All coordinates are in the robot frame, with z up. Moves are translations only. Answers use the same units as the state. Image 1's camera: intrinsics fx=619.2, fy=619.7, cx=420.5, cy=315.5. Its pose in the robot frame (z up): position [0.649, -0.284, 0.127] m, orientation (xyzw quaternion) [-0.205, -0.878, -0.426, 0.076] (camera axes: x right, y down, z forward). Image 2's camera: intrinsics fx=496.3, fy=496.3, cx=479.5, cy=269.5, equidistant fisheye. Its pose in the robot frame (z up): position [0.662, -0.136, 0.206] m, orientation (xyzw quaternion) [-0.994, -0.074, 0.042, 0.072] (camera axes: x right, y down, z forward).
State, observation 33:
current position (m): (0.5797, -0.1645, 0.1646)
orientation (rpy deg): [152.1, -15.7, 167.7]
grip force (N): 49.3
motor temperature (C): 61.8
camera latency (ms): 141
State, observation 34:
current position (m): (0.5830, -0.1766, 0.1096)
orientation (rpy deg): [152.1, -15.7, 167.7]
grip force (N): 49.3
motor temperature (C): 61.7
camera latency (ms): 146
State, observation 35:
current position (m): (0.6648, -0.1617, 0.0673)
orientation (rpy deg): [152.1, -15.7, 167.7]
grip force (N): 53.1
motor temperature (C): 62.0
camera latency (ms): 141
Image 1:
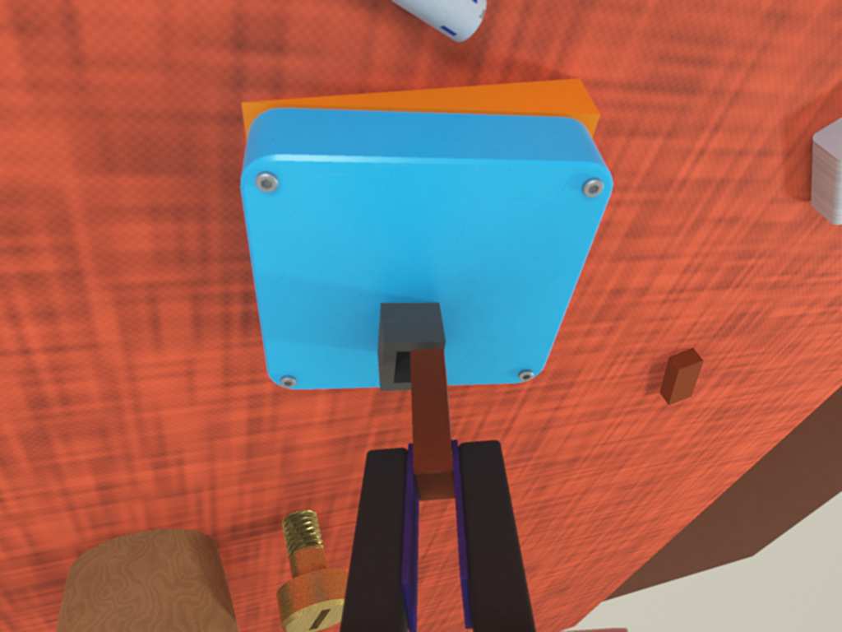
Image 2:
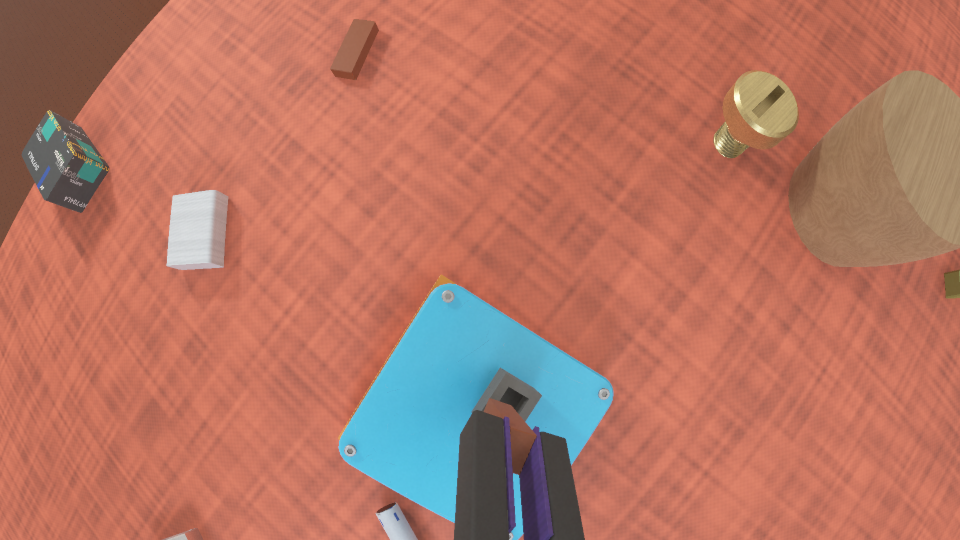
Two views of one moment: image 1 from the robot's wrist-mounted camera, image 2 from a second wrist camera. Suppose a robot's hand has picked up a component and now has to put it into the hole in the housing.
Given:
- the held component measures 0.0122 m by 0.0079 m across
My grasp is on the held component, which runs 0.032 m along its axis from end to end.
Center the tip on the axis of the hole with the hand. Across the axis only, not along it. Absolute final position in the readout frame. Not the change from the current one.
(0.6699, -0.1585, 0.0666)
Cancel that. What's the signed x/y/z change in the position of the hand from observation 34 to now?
(0.0818, 0.0149, -0.0423)
